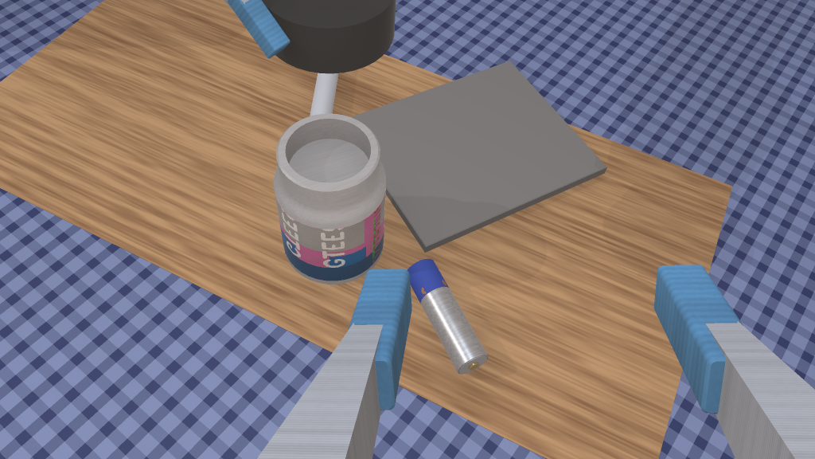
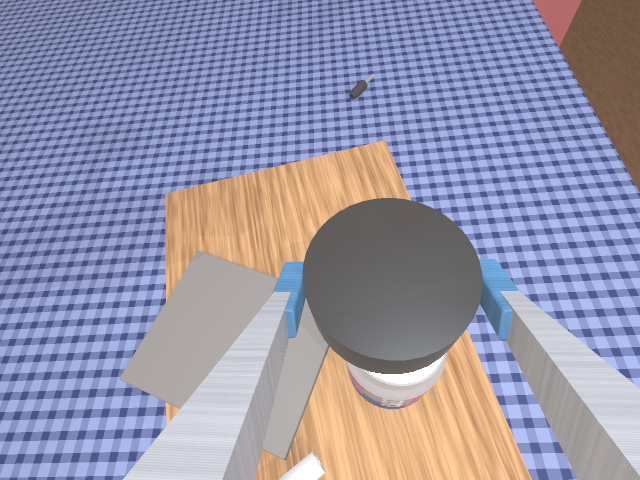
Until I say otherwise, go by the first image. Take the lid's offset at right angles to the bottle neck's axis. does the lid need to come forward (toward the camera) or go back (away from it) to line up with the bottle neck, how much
forward, 9.2 mm

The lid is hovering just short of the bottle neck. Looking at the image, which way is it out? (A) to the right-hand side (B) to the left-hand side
A
